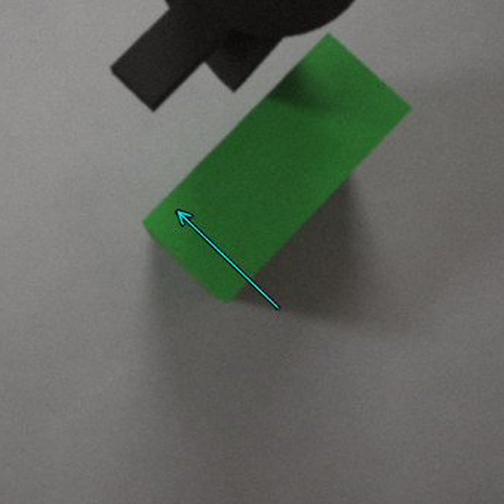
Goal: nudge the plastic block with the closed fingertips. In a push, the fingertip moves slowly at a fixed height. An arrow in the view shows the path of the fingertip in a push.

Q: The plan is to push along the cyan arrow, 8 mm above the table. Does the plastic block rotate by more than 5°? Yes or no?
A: Yes
